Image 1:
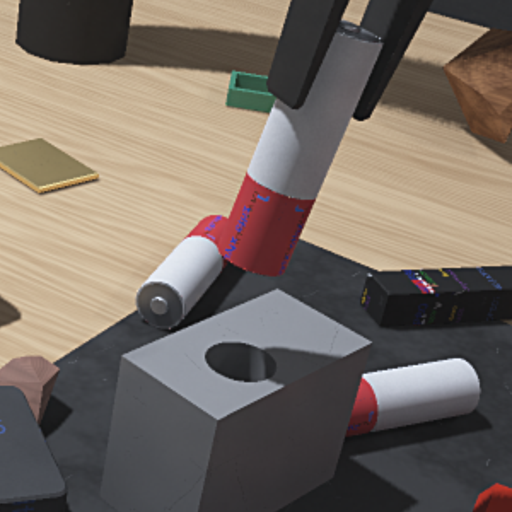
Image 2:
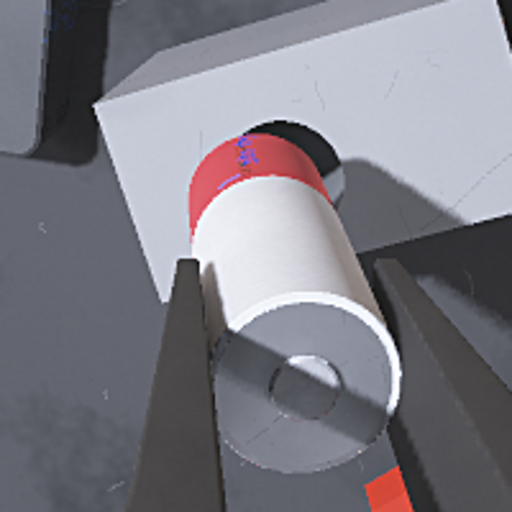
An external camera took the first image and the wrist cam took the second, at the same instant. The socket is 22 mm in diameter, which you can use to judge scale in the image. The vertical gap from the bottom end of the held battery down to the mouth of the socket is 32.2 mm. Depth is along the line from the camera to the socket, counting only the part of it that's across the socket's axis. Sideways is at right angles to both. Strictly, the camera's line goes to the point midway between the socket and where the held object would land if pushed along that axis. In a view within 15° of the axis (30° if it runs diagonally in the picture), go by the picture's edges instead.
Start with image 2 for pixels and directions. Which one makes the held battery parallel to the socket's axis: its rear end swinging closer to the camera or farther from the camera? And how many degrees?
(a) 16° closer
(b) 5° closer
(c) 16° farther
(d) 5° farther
d

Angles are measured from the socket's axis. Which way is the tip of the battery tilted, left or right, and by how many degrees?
Left, 11 degrees

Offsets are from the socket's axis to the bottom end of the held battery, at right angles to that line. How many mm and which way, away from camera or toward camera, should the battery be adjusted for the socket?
5 mm away from the camera.

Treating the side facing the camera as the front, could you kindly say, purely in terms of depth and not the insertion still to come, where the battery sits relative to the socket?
In front of it
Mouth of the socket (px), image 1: [240, 361]
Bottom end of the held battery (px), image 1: [250, 259]
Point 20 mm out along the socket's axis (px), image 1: [253, 305]
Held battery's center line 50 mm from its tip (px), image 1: [317, 98]
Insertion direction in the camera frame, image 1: [-0.10, 0.82, 0.56]
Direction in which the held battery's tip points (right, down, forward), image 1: [-0.29, 0.84, 0.47]
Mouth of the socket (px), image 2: [282, 181]
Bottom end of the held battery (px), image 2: [256, 199]
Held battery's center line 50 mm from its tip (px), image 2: [286, 317]
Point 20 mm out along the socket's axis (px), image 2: [267, 213]
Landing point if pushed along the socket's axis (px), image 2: [282, 149]
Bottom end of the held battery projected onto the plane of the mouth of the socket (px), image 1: [230, 351]
